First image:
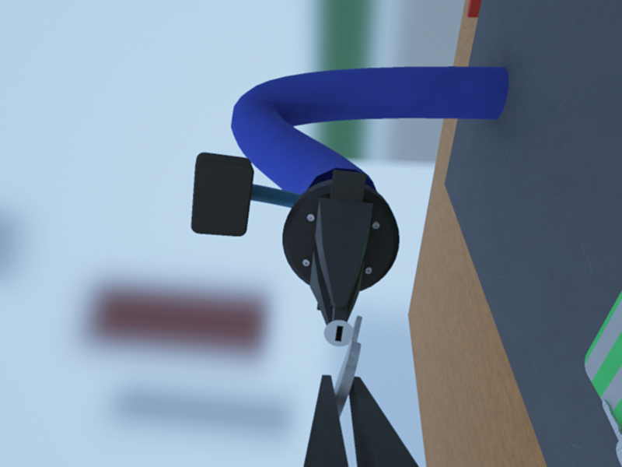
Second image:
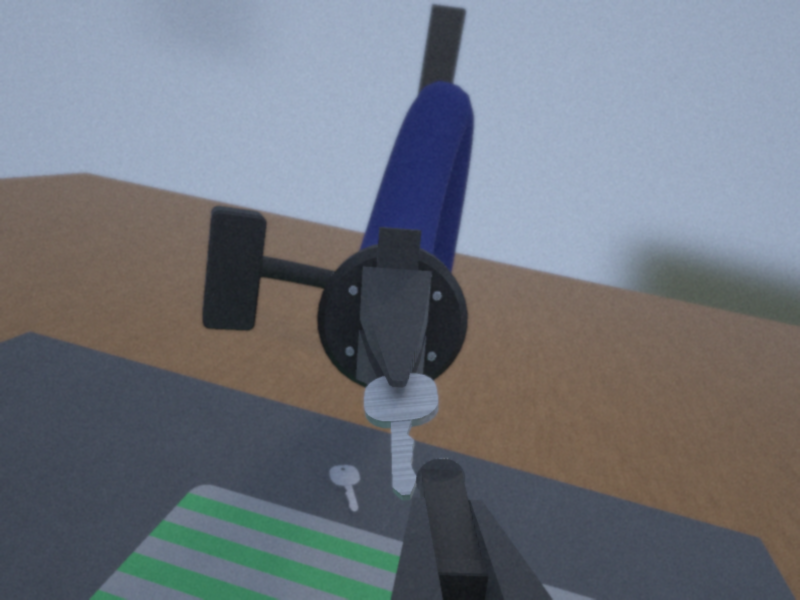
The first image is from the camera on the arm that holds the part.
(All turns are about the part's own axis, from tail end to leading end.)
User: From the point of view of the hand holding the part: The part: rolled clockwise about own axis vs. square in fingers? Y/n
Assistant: yes
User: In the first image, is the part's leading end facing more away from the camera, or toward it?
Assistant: away
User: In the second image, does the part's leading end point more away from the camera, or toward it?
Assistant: toward
